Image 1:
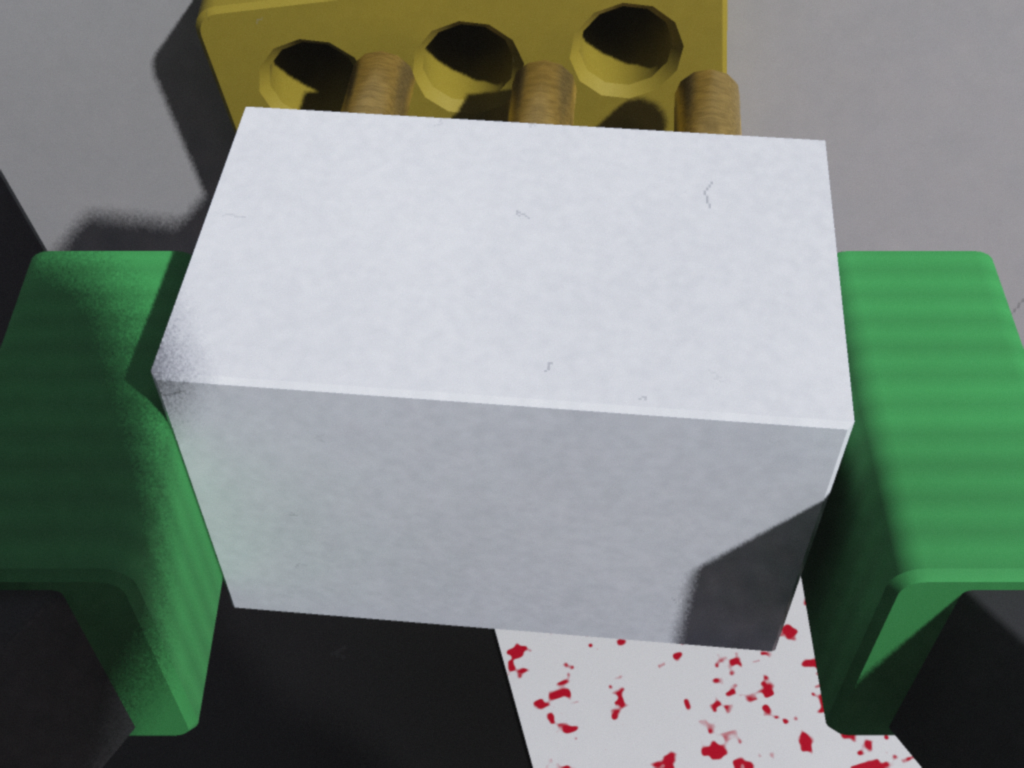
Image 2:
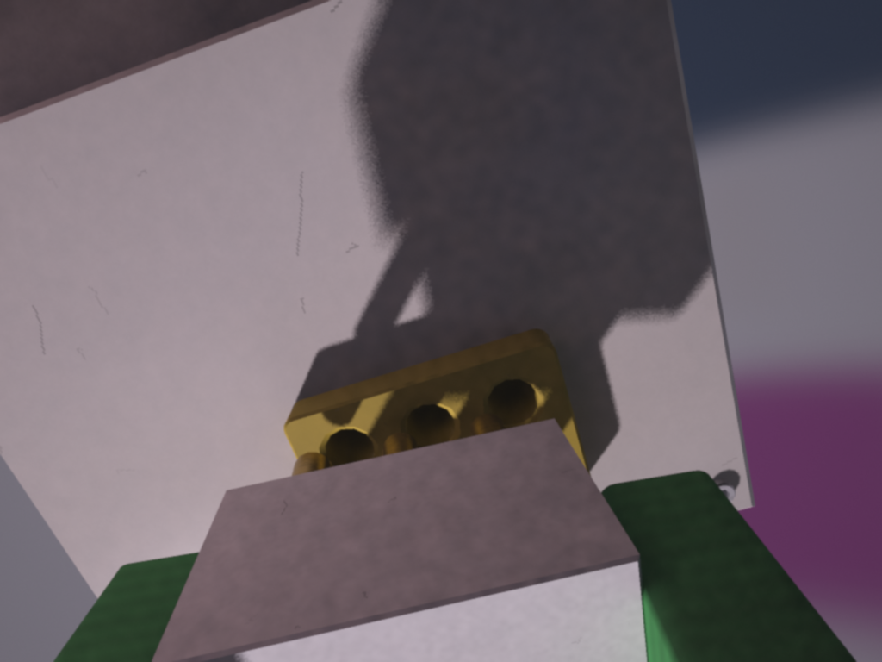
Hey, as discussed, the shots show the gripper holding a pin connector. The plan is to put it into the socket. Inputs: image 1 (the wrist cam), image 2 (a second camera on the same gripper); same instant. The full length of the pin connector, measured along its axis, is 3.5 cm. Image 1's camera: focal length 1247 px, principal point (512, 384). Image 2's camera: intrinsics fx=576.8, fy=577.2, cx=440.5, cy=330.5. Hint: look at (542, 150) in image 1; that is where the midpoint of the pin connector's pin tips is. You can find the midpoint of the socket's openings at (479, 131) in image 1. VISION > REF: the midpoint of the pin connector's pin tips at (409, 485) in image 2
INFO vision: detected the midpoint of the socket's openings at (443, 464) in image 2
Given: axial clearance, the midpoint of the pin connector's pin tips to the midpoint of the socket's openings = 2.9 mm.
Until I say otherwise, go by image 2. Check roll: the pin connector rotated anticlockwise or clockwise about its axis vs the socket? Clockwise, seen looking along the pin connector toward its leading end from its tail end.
Clockwise
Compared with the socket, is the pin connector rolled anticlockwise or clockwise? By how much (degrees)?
7° clockwise
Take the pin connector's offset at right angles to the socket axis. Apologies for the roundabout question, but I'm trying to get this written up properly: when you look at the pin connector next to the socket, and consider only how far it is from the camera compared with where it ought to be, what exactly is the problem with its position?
It's too far from the camera
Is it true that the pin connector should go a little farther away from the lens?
No
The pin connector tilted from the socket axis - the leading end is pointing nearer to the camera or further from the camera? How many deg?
1° further
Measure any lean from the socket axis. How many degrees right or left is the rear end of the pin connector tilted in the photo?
5° right.
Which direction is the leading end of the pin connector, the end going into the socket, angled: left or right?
left
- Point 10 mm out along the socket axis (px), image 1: (477, 217)
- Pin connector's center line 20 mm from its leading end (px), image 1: (520, 343)
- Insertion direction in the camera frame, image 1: [0.00, -0.77, 0.64]
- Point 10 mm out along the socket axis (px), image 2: (444, 508)
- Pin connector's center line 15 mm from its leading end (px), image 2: (415, 560)
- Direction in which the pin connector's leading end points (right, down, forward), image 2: [-0.10, -0.31, 0.94]
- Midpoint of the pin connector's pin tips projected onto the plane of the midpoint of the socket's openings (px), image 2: (410, 473)
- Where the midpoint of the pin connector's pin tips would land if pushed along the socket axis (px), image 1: (542, 126)
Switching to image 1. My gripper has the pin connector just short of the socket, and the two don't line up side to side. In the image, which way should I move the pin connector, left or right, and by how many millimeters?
Left, 4.9 mm
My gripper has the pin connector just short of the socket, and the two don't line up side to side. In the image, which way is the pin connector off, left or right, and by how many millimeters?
Right, 4.9 mm
